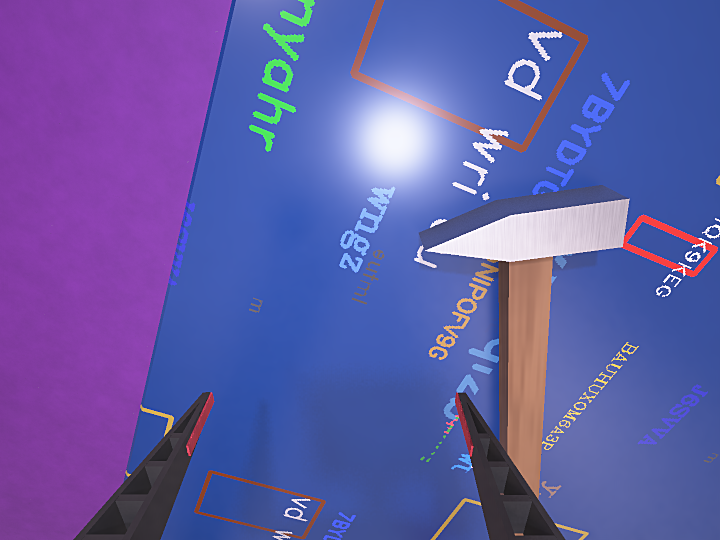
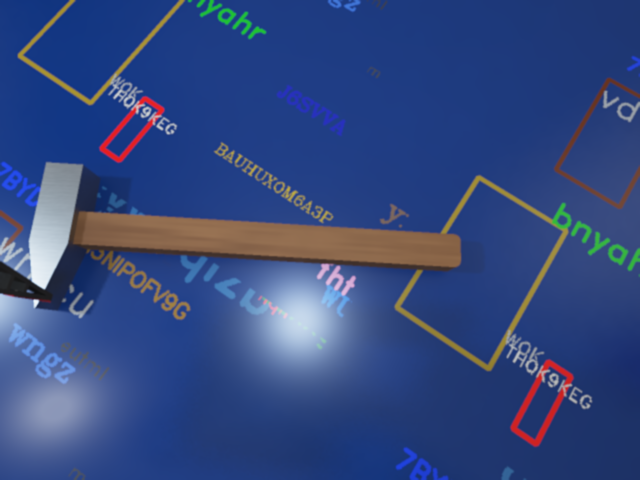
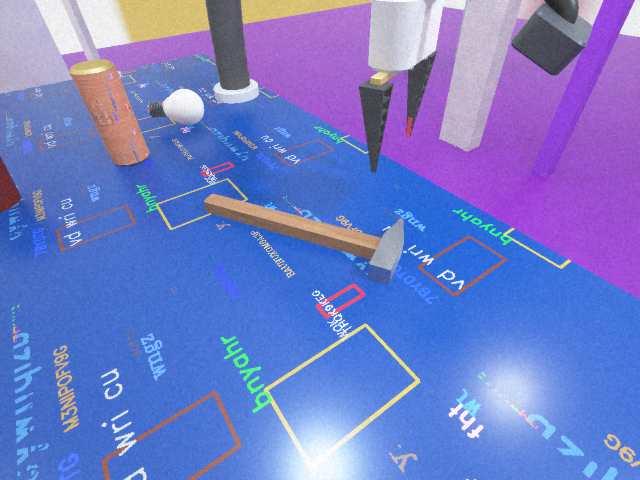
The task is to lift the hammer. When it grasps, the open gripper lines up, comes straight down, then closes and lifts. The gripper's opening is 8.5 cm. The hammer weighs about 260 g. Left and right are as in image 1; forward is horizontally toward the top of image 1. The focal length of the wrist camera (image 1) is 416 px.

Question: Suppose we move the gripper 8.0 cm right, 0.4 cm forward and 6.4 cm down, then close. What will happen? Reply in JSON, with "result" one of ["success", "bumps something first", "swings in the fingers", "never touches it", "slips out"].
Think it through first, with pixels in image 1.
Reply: Open fingertips: (418, 295) and (594, 295)
Their height above the table: 0.6 cm
Way in: clear.
The fingers overlap it by 1.0 cm from their tips.
Width at the pads: 1.9 cm
Once gripped, the pads press on it head-on.
Weight: about 260 g
Center of mass: (531, 262), 2.0 cm horizontally from the middle of where it's gripped
The pads can hold that.
Answer: {"result": "success"}
